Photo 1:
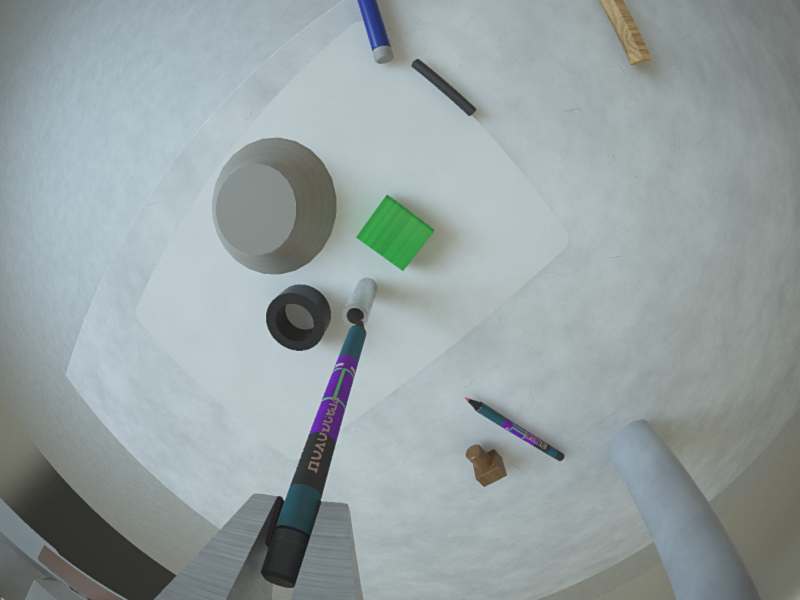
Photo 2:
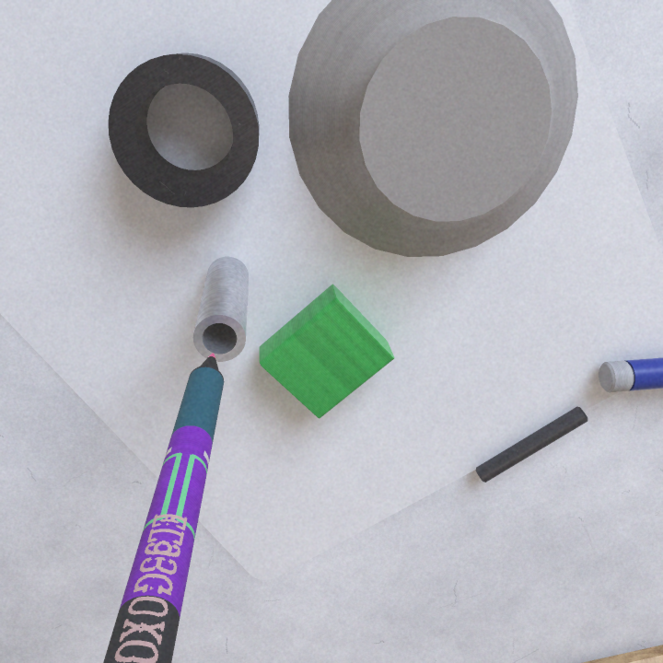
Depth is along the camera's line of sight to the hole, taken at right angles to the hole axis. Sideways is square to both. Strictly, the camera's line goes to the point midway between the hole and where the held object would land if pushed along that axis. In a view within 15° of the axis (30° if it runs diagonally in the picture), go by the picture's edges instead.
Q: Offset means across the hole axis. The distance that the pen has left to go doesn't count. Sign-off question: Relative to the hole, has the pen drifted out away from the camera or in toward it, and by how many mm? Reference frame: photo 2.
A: Out away from the camera, 4 mm
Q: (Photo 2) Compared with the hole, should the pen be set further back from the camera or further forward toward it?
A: Further forward
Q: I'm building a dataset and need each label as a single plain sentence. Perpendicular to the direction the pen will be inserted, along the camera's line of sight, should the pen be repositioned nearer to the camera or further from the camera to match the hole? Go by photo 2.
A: It should be repositioned nearer to the camera.
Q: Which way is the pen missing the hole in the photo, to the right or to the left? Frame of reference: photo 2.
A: It's missing it to the left.
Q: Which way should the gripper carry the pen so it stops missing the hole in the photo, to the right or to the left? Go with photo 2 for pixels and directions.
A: It should carry it to the right.
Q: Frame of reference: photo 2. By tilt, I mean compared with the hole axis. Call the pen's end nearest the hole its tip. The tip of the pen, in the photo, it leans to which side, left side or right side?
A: right
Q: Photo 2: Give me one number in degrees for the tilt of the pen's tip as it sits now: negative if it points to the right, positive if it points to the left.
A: -2°
